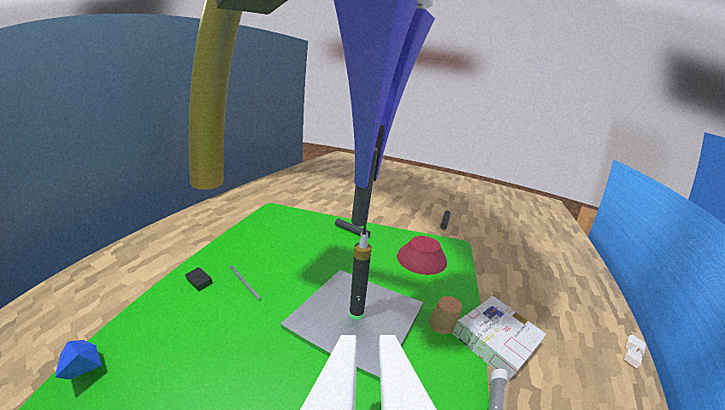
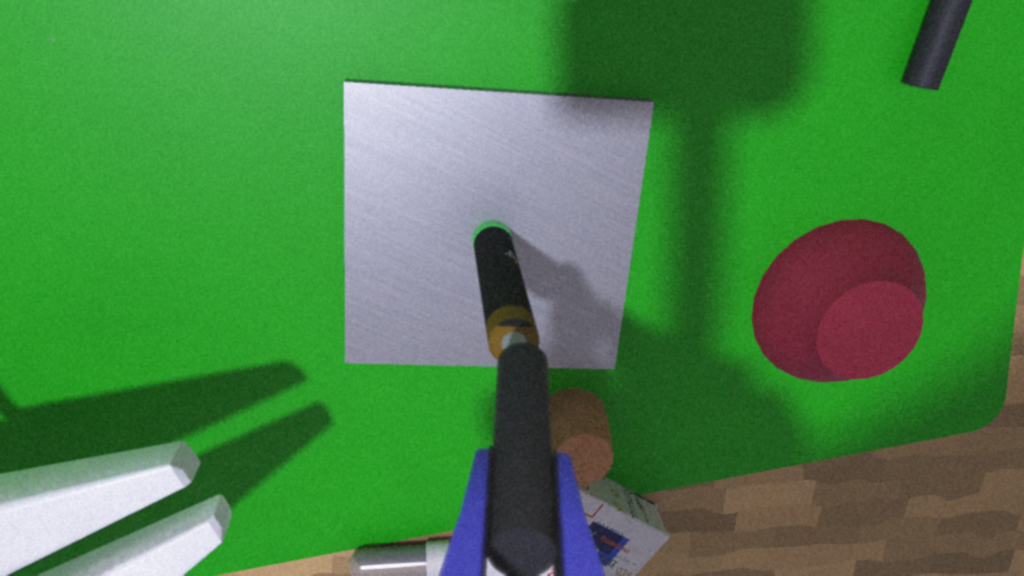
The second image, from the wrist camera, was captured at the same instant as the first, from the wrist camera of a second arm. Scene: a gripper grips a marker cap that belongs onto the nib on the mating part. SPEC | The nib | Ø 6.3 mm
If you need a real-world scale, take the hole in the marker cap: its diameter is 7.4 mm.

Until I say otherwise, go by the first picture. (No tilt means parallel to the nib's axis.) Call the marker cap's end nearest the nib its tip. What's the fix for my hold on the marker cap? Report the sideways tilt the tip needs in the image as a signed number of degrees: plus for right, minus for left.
2°

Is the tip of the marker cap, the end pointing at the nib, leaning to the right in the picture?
No

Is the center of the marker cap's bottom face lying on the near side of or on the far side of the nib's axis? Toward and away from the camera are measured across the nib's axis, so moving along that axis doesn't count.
far side

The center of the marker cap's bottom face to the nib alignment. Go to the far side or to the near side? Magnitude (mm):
near side, 1.8 mm

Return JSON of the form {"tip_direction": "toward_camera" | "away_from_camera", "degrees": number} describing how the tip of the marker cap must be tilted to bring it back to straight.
{"tip_direction": "toward_camera", "degrees": 8}

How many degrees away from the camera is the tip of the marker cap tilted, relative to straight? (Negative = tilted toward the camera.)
8°
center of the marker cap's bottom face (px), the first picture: x=359, y=222
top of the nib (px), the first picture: x=365, y=224
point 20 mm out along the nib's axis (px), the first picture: x=367, y=199
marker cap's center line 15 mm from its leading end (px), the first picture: x=361, y=204
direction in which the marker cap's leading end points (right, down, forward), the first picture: [-0.12, 0.85, 0.51]
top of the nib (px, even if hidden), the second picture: x=522, y=379
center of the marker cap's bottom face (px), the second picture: x=522, y=362
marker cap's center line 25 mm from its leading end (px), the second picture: x=522, y=433
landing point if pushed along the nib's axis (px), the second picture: x=522, y=360
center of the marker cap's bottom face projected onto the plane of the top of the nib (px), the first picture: x=359, y=223

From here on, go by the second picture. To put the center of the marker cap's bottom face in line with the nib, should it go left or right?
left

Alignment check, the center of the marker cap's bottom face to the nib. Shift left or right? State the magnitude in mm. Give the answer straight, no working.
left, 1.0 mm
